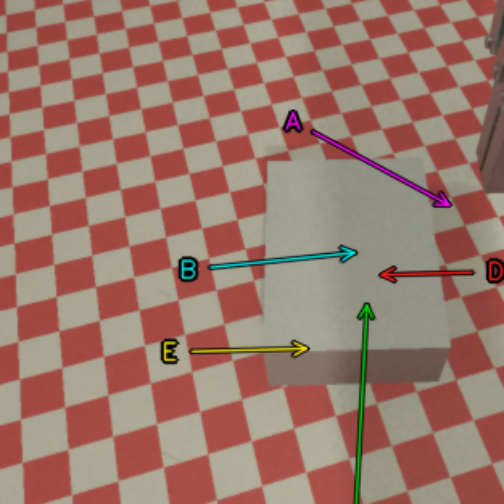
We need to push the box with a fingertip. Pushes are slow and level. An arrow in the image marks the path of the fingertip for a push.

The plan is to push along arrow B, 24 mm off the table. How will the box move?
It slides along with almost no turn.
